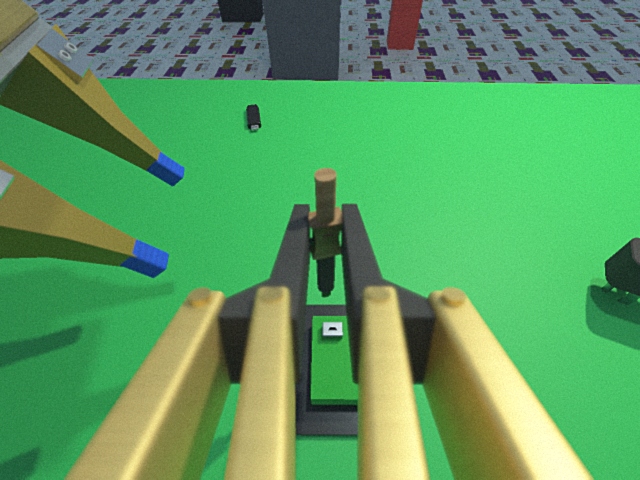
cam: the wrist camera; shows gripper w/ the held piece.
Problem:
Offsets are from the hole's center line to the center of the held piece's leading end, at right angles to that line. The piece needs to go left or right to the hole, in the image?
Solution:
Right
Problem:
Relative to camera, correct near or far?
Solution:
Far
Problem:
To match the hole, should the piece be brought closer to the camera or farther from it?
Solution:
Farther
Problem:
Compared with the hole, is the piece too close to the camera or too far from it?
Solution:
Too close
